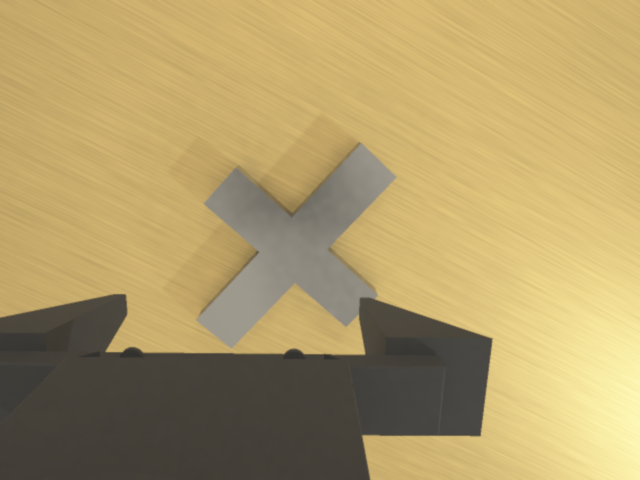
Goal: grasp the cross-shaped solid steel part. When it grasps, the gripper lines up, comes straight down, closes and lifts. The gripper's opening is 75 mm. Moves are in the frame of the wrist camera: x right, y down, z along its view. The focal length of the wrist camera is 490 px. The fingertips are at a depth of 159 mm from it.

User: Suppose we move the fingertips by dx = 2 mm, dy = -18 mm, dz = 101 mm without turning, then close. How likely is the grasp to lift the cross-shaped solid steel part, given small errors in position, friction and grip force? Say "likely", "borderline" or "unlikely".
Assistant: borderline

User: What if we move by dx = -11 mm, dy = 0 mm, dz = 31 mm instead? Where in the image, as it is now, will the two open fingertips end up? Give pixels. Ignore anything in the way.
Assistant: (128, 293) and (323, 296)

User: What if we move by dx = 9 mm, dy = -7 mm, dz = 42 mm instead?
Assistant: (191, 274) and (373, 277)
